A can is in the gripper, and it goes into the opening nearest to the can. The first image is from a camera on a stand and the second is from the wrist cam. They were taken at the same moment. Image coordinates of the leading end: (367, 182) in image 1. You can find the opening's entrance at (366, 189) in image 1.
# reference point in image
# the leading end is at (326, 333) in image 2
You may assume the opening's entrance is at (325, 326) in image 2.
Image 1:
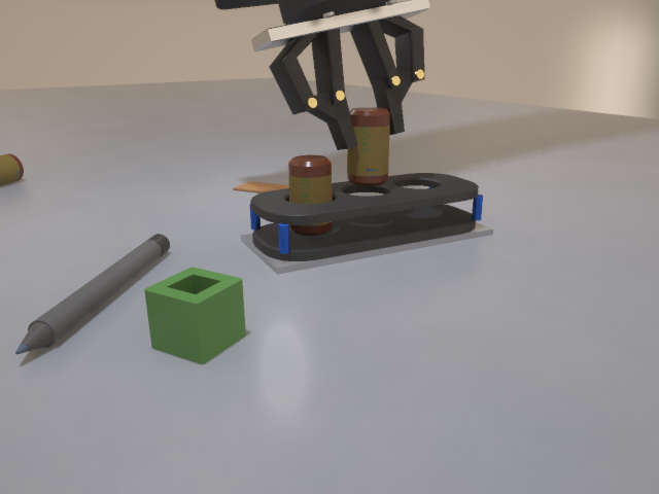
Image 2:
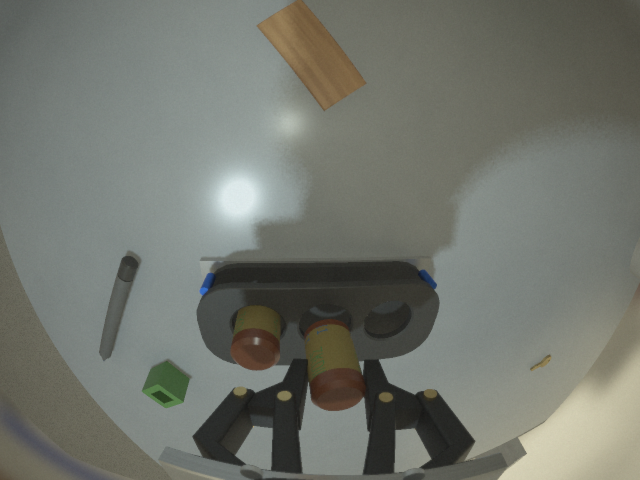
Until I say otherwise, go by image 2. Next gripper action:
It's lined up and straight, so slide it straight in.
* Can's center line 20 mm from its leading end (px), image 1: (368, 143)
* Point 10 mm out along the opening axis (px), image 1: (366, 170)
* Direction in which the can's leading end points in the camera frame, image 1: [0.01, 0.94, 0.34]
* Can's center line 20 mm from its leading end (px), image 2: (333, 365)
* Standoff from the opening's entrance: 3.9 mm
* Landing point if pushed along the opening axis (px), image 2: (325, 327)
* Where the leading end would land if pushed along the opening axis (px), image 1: (367, 189)
